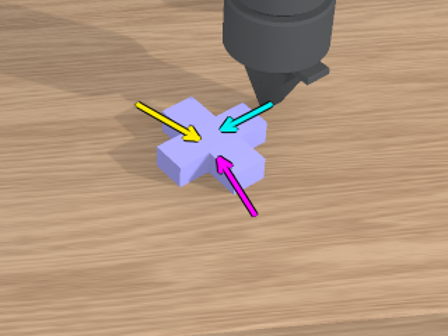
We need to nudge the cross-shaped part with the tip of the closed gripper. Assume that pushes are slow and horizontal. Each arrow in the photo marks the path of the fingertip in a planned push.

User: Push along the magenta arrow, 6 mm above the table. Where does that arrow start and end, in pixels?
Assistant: From (254, 214) to (219, 159)

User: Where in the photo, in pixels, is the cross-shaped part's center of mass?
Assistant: (212, 144)

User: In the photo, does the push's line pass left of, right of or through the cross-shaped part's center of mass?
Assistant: Through it

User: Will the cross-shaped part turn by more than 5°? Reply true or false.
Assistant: false
